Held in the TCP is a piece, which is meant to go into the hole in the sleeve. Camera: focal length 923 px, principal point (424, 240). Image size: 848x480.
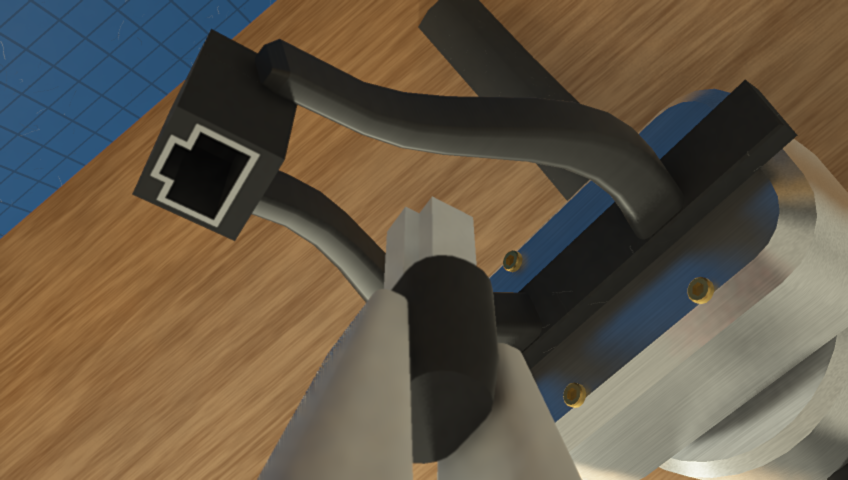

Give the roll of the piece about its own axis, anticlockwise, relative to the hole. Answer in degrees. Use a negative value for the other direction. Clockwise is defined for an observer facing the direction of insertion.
0
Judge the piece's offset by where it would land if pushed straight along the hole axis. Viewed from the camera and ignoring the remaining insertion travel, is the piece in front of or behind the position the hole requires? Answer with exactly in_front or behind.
behind
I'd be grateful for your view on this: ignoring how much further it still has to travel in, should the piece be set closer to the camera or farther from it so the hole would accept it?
closer
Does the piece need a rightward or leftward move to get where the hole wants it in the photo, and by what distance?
Leftward, 31 mm
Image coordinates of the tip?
(430, 235)
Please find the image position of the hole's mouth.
(207, 177)
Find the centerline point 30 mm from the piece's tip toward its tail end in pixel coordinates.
(431, 393)
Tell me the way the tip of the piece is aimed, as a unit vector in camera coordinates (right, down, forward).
[0.00, -0.60, 0.80]
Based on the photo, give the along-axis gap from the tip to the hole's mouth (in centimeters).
0.2 cm
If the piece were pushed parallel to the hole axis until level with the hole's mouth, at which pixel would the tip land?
(430, 226)
